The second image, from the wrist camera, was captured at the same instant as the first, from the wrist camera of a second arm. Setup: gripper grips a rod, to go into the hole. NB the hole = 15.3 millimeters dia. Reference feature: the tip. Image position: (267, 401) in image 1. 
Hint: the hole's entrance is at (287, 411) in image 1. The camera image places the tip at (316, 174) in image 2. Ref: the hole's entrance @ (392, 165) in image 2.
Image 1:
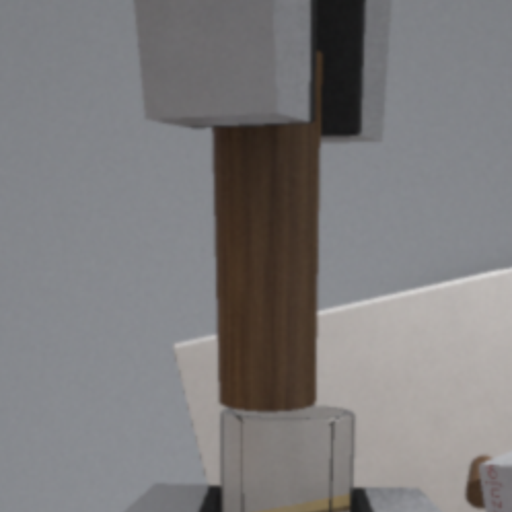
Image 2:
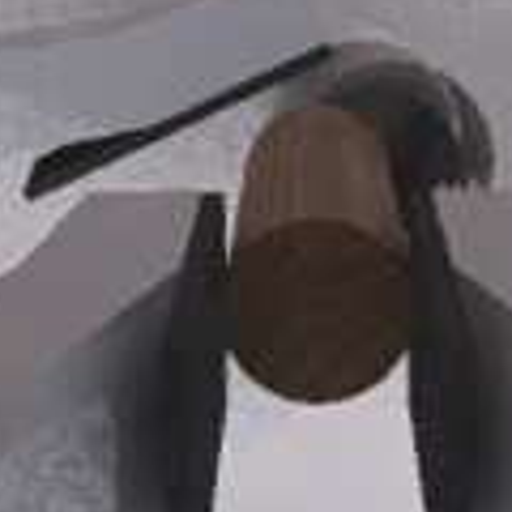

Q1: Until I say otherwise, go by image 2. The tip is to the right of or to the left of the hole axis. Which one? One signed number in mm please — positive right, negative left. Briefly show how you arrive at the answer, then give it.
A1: Tip at (316, 174), hole at (392, 165)
Gap along the axis ≈ 2.4 mm
Pushed straight in, it lands at (314, 170)
Its miss has a component of 77.5 px left
Scale that way ≈ 9.36 px/mm
Offset = 77.5 / 9.36 = 8.3 mm
Answer: -8.3
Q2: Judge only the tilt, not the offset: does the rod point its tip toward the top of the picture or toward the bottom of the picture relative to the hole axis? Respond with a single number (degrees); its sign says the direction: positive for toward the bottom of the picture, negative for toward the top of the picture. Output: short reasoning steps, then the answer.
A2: Tip at (316, 174)
30 mm back along its center line: (317, 251)
If it were straight, that would be at (353, 237)
The difference has a component of 13.7 px toward the bottom of the picture
At about 11.2 px/mm, that's 13.7 / 11.2 = 1.2 mm
Its tail end leans asin(1.2 / 30) = 2° that way, so its tip points toward the top of the picture
Answer: -2
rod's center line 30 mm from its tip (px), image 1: (266, 193)
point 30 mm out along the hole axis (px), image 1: (290, 219)
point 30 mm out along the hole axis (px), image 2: (442, 225)
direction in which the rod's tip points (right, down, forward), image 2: [-0.02, -0.25, 0.97]
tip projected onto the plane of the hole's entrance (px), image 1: (267, 416)
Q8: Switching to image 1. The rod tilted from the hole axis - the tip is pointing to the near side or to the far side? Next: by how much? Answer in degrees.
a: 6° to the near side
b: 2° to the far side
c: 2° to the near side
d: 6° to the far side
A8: d
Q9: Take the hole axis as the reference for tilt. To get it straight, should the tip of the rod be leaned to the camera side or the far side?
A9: Lean it 6° to the camera side.
